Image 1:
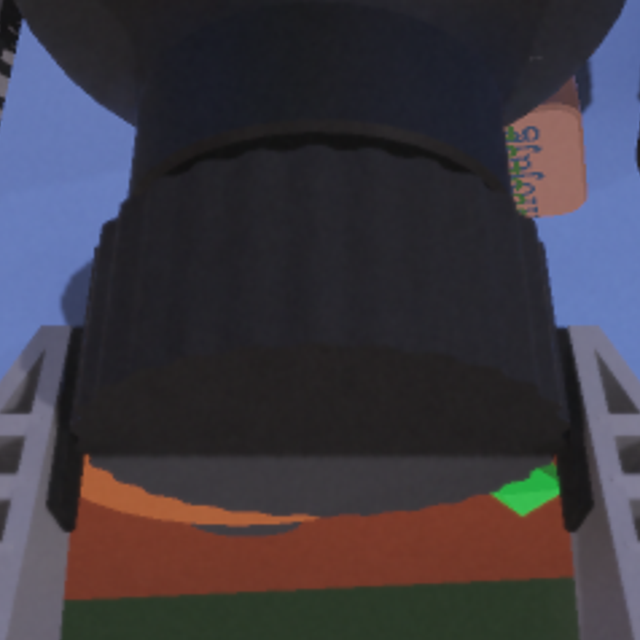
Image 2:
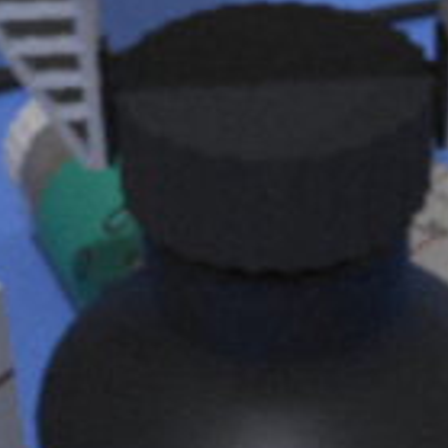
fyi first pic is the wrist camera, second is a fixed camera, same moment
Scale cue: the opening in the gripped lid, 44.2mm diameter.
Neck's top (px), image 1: [319, 240]
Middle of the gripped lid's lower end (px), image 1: [319, 272]
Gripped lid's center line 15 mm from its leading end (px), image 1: [319, 404]
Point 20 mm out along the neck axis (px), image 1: [319, 414]
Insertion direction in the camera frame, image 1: [0.00, -0.81, 0.58]
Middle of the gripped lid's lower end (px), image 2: [275, 179]
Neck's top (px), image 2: [275, 198]
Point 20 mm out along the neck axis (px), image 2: [273, 90]
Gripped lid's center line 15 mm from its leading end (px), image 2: [273, 97]
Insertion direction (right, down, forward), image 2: [0.03, 0.83, 0.56]
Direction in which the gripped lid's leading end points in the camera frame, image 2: [0.03, 0.83, 0.55]
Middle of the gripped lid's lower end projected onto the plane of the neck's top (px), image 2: [275, 199]
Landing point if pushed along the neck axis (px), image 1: [320, 241]
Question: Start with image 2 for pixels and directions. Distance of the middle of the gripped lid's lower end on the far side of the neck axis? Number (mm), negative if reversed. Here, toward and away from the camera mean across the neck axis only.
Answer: -0.3
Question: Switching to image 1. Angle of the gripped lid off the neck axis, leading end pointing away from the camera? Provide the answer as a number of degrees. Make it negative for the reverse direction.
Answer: 0.1
